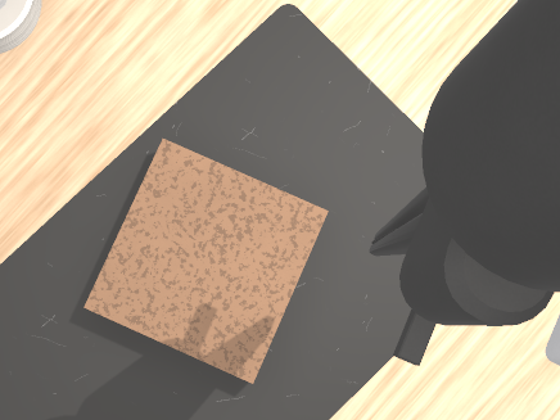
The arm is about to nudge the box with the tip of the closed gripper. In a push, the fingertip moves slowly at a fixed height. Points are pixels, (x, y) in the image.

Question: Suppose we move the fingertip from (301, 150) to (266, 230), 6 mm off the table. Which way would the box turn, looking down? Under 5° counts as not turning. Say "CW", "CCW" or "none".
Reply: CW
